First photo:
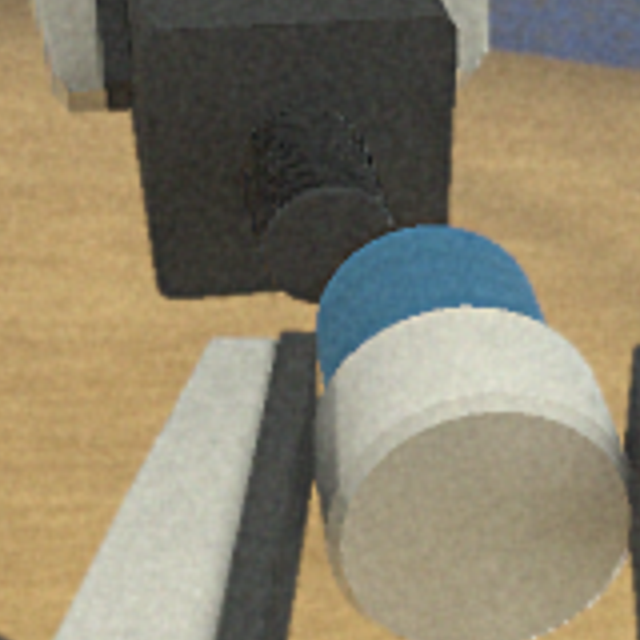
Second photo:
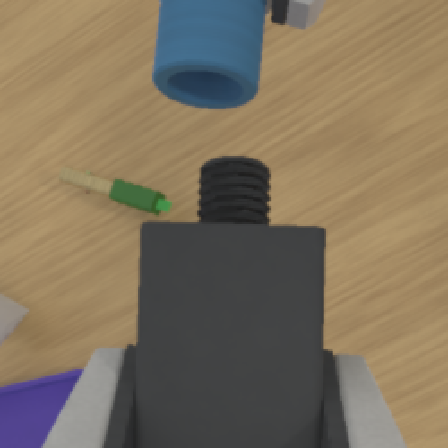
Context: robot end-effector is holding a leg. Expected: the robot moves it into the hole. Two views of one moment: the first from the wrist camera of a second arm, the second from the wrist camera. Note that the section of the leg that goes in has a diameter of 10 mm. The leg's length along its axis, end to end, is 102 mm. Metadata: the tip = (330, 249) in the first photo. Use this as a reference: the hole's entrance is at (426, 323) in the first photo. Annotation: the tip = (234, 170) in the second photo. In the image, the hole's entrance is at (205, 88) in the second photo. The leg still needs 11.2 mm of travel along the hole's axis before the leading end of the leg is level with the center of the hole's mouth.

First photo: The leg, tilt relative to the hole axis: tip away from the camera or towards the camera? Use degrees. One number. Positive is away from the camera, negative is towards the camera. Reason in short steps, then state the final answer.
Tip at (330, 249)
30 mm back along its center line: (269, 53)
If it were straight, that would be at (294, 83)
The difference has a component of 35.7 px towards the camera
At about 11.52 px/mm, that's 35.7 / 11.52 = 3.1 mm
Its rear end leans asin(3.1 / 30) = 6° that way, so its tip points away from the camera
So: 6
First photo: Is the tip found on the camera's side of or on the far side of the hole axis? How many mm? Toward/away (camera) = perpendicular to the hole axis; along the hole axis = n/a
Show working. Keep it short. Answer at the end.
The first photo: tip at (330, 249), hole at (426, 323)
The second photo: tip at (234, 170), hole at (205, 88)
Let g be the gap along the axis, d the offset away from the first photo's camera, and s the offset to the right in the first photo
s ≈ -5.1 mm
In the first photo it looks 6.8 mm out along the axis: 0.51 g - 0.86 d - 0.03 s = 6.8
In the second photo it looks 10.1 mm out along the axis: 0.91 g + 0.4 d - 0.06 s = 10.1
Solving: g = 11.2 mm, d = -1.1 mm
So: camera's side, 1.1 mm
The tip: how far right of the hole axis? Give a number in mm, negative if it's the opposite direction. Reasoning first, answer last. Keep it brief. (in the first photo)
Tip at (330, 249), hole at (426, 323)
Gap along the axis ≈ 11.2 mm
Pushed straight in, it lands at (347, 328)
Its miss has a component of 77.7 px left
Scale that way ≈ 15.33 px/mm
Offset = 77.7 / 15.33 = 5.1 mm
So: -5.1
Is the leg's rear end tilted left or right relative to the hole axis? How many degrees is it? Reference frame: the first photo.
left, 3°
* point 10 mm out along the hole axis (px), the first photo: (406, 253)
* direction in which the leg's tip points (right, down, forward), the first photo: [0.24, 0.61, -0.76]
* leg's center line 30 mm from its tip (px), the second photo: (228, 386)
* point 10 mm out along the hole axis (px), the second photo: (197, 158)
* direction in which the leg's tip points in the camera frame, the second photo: [0.03, -0.98, 0.19]
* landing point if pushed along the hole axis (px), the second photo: (242, 91)
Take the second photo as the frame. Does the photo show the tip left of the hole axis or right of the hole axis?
right
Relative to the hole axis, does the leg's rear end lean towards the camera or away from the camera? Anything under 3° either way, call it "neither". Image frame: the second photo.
towards
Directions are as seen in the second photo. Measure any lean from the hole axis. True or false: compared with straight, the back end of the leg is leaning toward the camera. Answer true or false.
true
